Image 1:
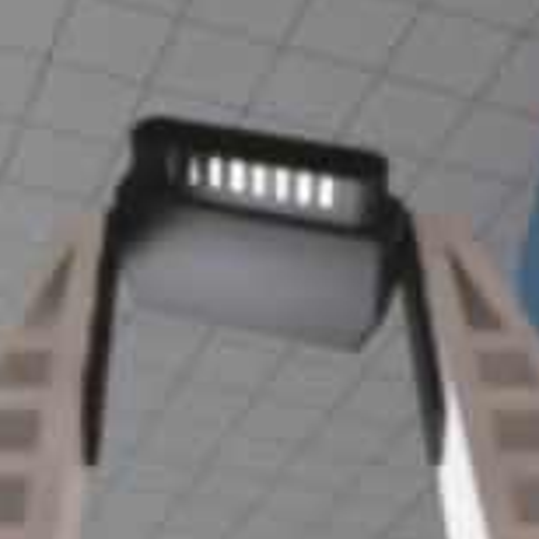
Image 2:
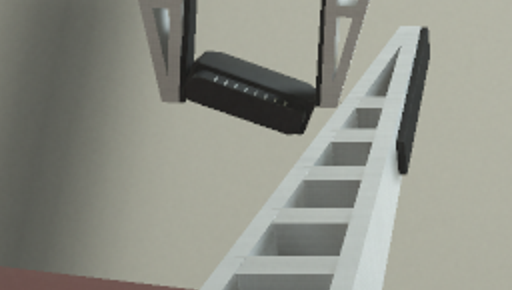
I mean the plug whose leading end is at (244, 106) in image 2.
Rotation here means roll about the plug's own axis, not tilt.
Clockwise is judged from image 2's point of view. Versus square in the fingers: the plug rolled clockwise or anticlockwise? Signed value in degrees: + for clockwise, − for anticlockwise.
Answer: 18
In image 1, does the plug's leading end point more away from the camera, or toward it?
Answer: Toward
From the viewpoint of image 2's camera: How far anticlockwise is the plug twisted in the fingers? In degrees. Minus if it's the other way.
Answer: -18
